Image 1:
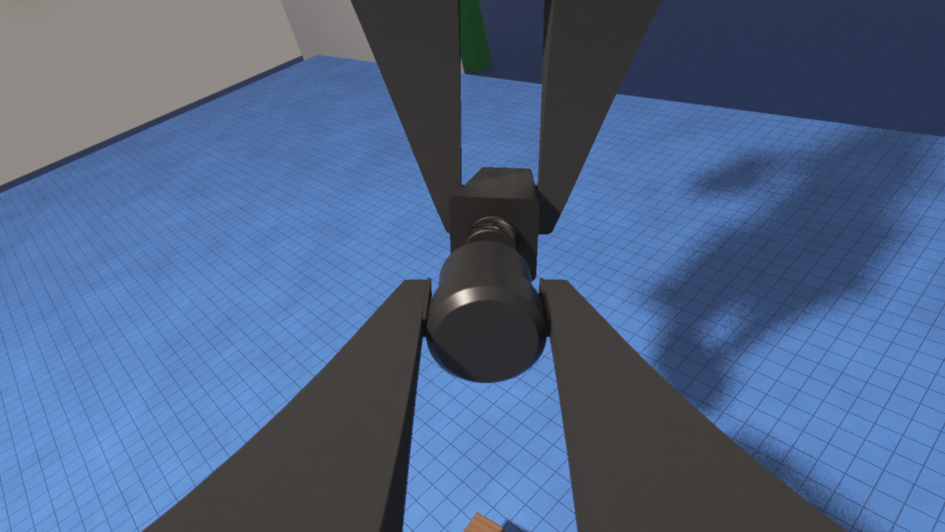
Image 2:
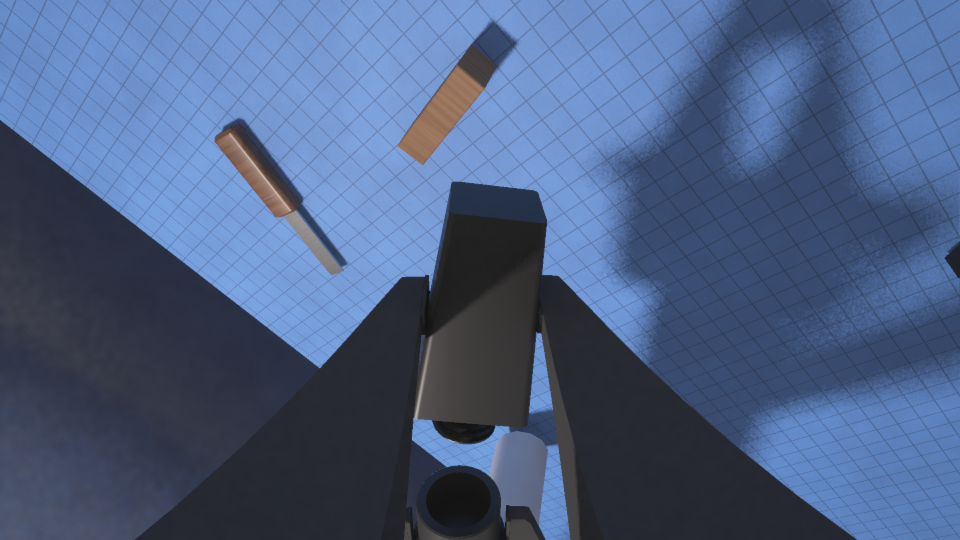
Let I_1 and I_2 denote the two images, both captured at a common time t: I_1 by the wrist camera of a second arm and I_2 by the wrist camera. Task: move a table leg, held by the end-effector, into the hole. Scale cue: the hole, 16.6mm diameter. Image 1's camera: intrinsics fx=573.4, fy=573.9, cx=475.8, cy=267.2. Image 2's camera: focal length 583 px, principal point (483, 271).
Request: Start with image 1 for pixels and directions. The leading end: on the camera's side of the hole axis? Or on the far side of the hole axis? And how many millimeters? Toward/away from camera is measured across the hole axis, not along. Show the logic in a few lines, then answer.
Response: Image 1: leading end at (489, 255), hole at (485, 280)
Image 2: leading end at (463, 423), hole at (458, 499)
Let g be the gap along the axis, d the offset away from image 1's camera, and s the offset to the right in image 1
s ≈ 1.4 mm
In image 1 it looks 6.7 mm out along the axis: 0.53 g - 0.85 d + 0.01 s = 6.7
In image 2 it looks 17.2 mm out along the axis: 0.59 g + 0.81 d - 0.06 s = 17.2
Solving: g = 21.6 mm, d = 5.6 mm
=> 5.6 mm to the far side

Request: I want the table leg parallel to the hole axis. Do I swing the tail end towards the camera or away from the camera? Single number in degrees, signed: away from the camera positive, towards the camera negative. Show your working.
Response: Leading end at (489, 255)
50 mm back along its center line: (504, 199)
If it were straight, that would be at (486, 185)
The difference has a component of 13.3 px away from the camera
At about 2.63 px/mm, that's 13.3 / 2.63 = 5.1 mm
Its tail end leans asin(5.1 / 50) = 6° that way, so its leading end points towards the camera
=> -6

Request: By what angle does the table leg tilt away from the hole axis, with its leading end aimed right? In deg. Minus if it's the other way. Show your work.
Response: Leading end at (489, 255)
50 mm back along its center line: (504, 199)
If it were straight, that would be at (486, 185)
The difference has a component of 16.9 px right
At about 2.84 px/mm, that's 16.9 / 2.84 = 6.0 mm
Its tail end leans asin(6.0 / 50) = 7° that way, so its leading end points left
=> -7
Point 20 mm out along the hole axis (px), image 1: (484, 240)
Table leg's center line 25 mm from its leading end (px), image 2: (476, 337)
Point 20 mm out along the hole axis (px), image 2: (457, 446)
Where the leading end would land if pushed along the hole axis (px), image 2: (464, 480)
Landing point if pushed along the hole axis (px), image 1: (491, 299)

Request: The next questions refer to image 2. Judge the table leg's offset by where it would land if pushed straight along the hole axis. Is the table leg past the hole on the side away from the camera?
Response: Yes

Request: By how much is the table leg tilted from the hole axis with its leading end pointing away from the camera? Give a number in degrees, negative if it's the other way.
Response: -5

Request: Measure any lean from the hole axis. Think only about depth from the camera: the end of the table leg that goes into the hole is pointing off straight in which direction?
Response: Toward the camera

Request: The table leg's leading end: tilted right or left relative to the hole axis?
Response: Left

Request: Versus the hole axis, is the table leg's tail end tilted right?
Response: Yes
